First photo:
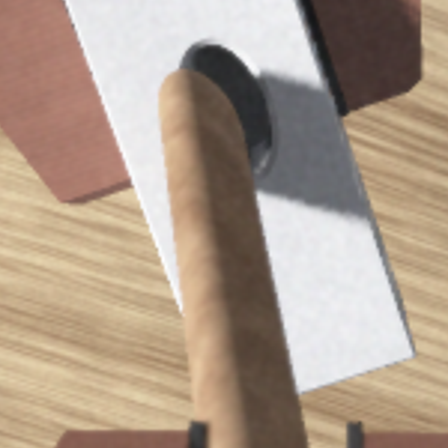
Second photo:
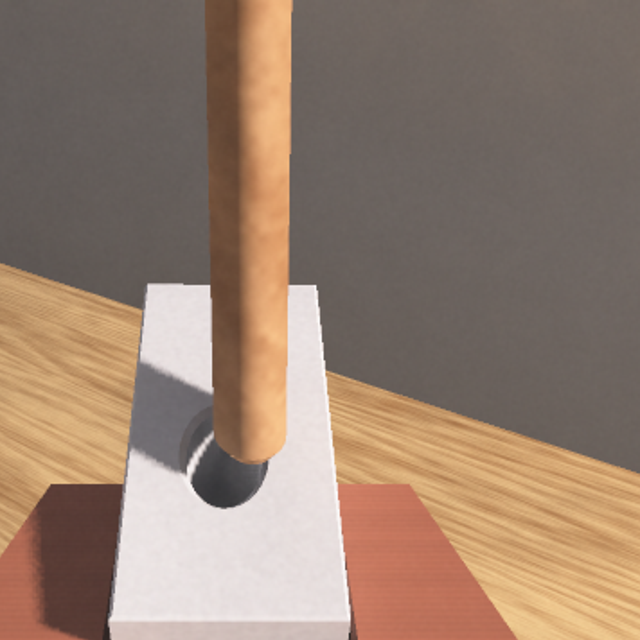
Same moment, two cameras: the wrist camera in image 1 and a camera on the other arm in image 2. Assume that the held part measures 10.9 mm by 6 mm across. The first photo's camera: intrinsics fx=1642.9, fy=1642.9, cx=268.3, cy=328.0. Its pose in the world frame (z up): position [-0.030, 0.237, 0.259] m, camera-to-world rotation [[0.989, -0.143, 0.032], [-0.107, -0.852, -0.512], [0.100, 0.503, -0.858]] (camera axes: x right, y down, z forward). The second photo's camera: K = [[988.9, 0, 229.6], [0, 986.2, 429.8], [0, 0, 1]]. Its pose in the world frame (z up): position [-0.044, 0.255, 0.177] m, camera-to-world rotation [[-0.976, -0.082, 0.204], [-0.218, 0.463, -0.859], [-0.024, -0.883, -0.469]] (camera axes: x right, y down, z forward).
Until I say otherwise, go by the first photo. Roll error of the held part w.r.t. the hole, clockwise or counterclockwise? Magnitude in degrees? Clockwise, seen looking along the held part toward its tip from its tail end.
4 degrees counterclockwise
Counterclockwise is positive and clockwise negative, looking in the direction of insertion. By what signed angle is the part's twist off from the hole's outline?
+4°
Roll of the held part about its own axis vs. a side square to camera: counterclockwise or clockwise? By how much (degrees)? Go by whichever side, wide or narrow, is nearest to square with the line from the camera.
15 degrees counterclockwise
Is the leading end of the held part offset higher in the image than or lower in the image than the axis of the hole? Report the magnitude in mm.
1 mm lower
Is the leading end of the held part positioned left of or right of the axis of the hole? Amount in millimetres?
2 mm left
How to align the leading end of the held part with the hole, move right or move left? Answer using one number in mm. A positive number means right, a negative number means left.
2
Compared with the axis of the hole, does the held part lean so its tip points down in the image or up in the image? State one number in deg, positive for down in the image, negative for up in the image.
-18
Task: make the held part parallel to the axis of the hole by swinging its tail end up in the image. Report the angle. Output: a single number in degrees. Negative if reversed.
18
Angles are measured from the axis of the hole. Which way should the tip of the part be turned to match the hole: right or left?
Right
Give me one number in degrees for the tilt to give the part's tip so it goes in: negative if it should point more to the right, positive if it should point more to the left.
-7°
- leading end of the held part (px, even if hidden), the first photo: (201, 123)
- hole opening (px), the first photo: (227, 113)
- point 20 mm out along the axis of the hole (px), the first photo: (217, 156)
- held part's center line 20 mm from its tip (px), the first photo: (223, 255)
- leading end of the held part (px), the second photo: (249, 439)
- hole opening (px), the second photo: (224, 453)
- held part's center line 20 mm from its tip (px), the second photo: (248, 196)
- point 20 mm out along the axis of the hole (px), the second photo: (222, 252)
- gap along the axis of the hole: 2 mm
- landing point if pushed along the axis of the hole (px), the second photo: (249, 454)
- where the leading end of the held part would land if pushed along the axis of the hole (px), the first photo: (202, 120)
